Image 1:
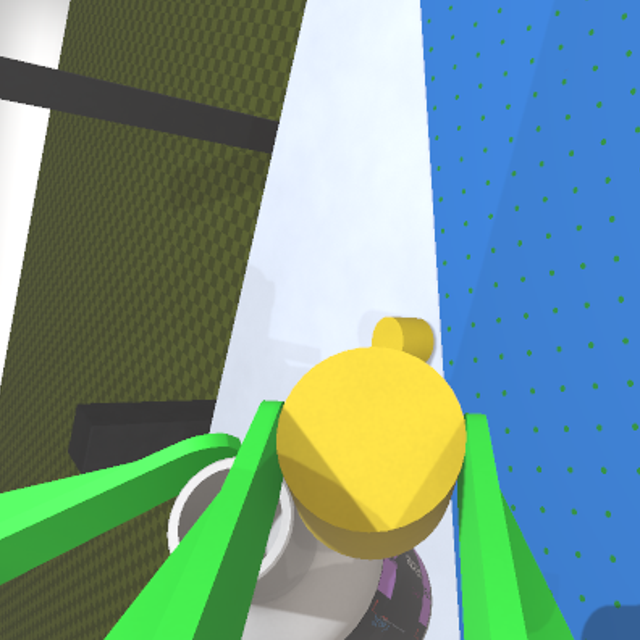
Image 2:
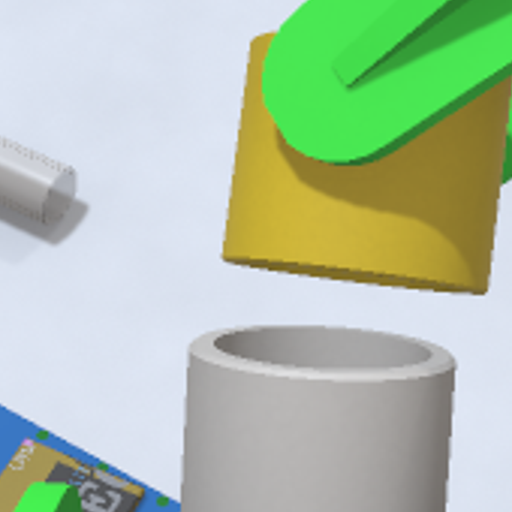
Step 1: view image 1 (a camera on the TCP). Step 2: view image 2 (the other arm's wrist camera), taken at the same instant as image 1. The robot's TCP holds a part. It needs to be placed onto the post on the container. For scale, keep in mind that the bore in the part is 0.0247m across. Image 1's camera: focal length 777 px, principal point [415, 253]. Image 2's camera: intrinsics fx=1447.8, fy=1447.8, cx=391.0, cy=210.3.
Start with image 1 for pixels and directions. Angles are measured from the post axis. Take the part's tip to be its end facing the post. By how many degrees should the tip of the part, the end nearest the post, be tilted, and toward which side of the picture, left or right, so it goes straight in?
10° to the right

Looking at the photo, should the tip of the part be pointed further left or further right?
It should be pointed further right.

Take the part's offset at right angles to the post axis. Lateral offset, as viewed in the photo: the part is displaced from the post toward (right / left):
Right

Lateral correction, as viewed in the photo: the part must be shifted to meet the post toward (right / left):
Left

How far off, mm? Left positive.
-27 mm

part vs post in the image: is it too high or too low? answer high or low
high

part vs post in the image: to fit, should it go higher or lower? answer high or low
low

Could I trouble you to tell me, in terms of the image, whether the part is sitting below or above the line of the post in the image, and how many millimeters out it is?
Above, 7 mm
